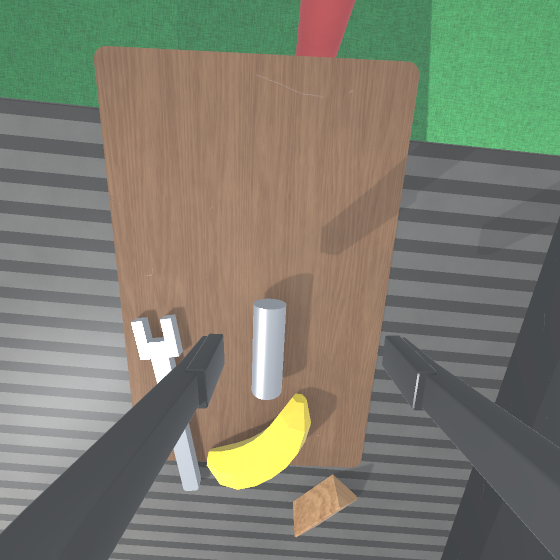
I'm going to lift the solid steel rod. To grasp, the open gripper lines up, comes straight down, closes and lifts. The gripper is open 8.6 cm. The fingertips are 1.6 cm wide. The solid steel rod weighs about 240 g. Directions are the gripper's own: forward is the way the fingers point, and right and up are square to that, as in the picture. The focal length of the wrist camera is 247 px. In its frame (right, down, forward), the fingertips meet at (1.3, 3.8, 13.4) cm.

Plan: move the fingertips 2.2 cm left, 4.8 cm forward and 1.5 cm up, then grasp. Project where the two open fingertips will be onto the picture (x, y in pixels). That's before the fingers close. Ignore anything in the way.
(207, 296) and (327, 297)

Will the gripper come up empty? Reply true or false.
false

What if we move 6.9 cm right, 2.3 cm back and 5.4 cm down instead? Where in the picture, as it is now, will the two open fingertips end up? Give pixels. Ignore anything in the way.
(356, 471) and (528, 472)

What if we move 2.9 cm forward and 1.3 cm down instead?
(234, 344) and (363, 345)

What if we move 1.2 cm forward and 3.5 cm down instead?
(231, 390) and (369, 392)

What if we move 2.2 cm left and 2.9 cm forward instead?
(200, 325) and (330, 327)

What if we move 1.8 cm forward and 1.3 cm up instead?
(230, 314) and (373, 315)

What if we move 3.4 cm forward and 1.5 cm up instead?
(234, 302) and (364, 303)
